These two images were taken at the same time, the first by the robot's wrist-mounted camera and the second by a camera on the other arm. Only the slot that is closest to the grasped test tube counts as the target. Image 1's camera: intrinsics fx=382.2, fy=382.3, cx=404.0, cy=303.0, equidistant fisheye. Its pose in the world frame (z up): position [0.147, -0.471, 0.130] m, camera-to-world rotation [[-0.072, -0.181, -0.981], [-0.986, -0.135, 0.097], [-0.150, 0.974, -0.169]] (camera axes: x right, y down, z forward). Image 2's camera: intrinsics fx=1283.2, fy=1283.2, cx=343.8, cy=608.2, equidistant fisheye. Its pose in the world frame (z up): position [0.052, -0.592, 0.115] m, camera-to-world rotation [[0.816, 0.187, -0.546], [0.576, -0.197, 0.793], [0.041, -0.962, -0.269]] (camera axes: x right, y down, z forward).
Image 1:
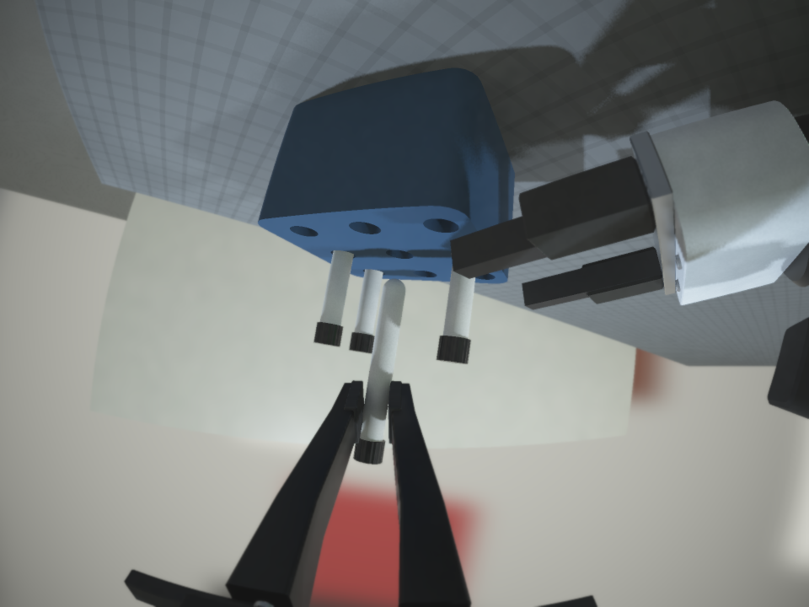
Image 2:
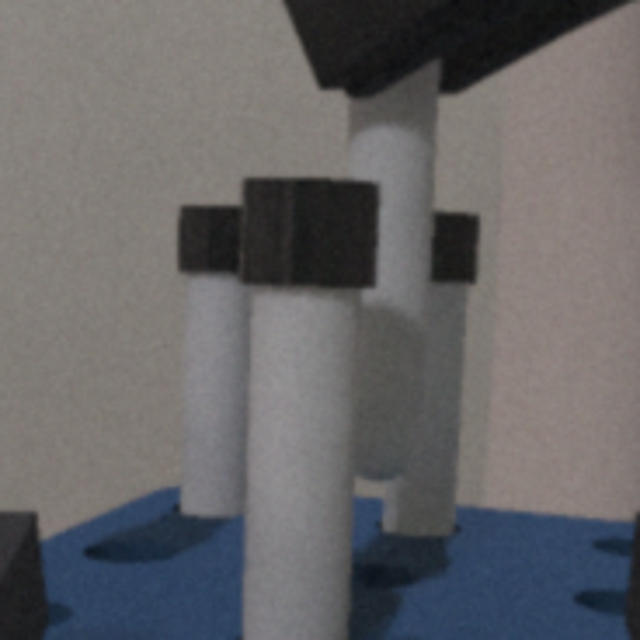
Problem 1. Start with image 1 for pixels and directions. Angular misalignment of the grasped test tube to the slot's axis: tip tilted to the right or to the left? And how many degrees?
0.0°

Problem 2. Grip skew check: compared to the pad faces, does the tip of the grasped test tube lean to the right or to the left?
right
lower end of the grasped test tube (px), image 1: (395, 279)
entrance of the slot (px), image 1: (399, 254)
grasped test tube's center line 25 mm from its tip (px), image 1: (388, 326)
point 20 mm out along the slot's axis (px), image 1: (393, 291)
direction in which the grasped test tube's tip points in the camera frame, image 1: [0.15, -0.97, 0.17]
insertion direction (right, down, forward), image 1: [0.15, -0.97, 0.17]
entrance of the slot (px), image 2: (368, 575)
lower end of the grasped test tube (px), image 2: (376, 480)
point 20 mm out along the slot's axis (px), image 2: (375, 434)
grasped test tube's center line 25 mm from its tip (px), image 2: (384, 299)
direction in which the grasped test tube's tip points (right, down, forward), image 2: [-0.04, 0.96, 0.27]
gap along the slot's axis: 13.8 mm
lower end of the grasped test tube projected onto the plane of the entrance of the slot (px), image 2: (371, 576)
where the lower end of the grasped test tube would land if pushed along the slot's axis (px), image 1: (400, 254)

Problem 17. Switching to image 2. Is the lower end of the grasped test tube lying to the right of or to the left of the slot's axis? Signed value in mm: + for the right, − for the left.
+0.5
